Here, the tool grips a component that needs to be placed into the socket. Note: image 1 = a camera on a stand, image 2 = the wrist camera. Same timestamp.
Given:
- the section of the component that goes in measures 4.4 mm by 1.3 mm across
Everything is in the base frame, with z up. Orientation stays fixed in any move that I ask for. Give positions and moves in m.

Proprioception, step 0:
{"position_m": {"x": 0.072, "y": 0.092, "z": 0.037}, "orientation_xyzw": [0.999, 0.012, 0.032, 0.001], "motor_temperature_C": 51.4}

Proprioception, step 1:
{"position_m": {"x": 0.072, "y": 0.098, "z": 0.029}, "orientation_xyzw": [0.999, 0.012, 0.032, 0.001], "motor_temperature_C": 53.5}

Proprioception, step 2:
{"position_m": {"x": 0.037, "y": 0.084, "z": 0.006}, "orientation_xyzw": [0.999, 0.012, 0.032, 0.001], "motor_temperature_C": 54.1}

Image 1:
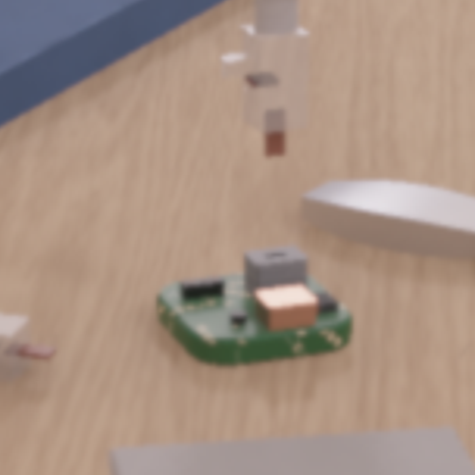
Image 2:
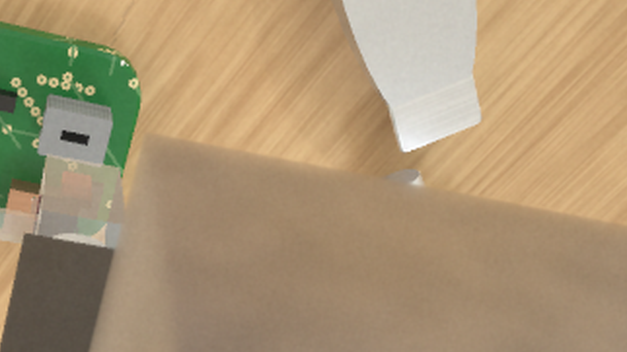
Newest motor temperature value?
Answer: 54.1 C
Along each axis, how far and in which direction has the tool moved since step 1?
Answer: {"x": -0.035, "y": -0.014, "z": -0.023}
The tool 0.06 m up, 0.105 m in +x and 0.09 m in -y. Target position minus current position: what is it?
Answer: {"x": 0.105, "y": -0.090, "z": 0.060}
